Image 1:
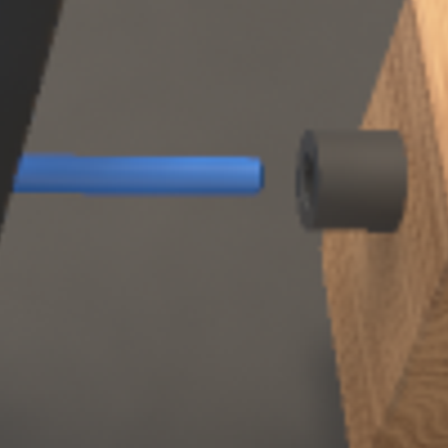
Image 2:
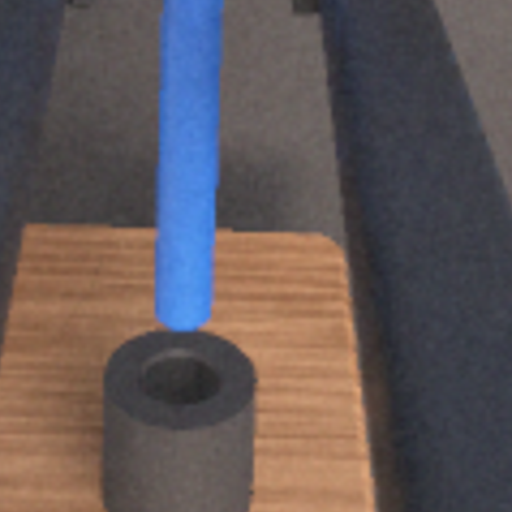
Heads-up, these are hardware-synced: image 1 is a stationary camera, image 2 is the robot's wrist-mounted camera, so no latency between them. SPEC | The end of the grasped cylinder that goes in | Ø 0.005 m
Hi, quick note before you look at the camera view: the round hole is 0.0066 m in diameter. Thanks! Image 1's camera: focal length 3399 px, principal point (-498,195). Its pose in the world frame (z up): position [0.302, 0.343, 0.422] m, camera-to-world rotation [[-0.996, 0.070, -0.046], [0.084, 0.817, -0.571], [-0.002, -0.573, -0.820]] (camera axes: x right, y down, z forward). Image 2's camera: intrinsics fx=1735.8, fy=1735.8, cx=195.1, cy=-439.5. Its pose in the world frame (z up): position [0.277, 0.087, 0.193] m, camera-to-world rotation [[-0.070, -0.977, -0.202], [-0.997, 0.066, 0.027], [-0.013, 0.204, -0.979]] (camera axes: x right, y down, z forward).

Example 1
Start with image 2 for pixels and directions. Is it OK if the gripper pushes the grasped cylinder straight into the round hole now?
Yes. It's lined up and straight, so slide it straight in.
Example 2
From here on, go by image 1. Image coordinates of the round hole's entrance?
(307,179)
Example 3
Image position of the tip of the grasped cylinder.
(262,177)
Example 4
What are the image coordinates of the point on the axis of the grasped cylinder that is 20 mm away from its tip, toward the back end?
(108,175)
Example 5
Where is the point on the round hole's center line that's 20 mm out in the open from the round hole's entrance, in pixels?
(153,177)
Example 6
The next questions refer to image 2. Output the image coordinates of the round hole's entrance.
(180,376)
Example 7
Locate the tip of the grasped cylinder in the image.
(182,318)
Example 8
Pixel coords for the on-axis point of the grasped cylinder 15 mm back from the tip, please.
(187,160)
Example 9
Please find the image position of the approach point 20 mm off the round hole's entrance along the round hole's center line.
(187,168)
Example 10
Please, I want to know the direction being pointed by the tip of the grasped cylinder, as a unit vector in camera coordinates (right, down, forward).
[-0.03, 0.98, 0.20]
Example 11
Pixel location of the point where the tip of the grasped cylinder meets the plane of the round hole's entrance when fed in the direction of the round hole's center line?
(180,380)
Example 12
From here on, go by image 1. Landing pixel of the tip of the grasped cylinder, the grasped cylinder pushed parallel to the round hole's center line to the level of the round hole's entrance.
(308,177)
